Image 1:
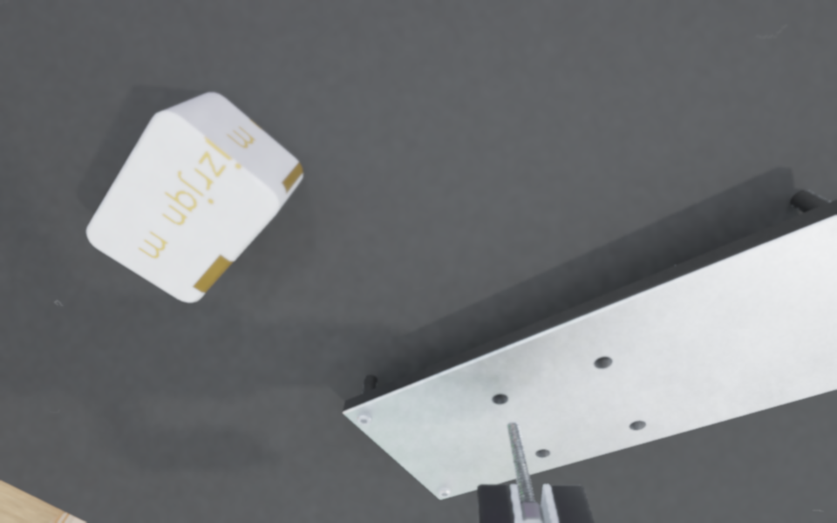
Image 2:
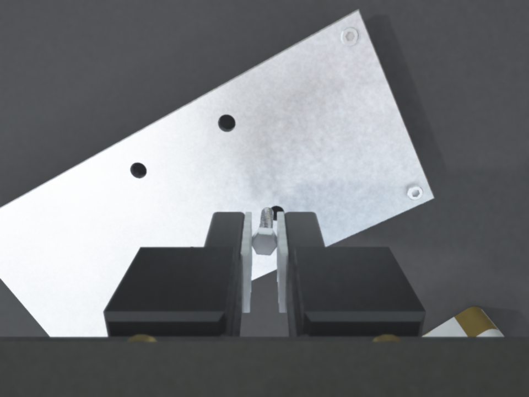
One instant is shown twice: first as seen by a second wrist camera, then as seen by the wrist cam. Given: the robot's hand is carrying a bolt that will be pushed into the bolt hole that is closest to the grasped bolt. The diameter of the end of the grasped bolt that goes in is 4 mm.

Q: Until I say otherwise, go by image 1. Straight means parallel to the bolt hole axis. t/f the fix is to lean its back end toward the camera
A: true
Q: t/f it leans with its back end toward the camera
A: false
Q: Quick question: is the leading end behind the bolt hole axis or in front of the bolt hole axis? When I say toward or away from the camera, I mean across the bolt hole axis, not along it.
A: Behind
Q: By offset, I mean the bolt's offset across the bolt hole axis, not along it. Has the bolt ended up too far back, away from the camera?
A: Yes
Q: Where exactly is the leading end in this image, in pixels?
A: (512, 424)
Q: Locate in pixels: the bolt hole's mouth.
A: (500, 399)
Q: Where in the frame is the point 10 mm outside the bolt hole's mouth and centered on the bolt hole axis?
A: (504, 426)
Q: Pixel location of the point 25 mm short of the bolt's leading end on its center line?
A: (529, 513)
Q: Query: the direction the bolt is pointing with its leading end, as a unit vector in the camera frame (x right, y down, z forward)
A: [0.01, -0.62, 0.79]
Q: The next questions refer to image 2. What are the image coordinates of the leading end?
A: (267, 212)
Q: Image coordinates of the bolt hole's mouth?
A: (276, 213)
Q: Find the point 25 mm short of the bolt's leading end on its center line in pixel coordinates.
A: (264, 240)
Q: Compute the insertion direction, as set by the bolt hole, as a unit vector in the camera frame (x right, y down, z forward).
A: [0.01, -0.34, 0.94]
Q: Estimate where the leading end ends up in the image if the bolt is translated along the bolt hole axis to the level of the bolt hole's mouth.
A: (267, 204)
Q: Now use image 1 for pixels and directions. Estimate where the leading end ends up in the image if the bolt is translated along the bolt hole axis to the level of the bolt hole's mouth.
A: (509, 405)
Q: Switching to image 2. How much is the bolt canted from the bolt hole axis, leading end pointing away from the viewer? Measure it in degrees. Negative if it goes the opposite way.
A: 5
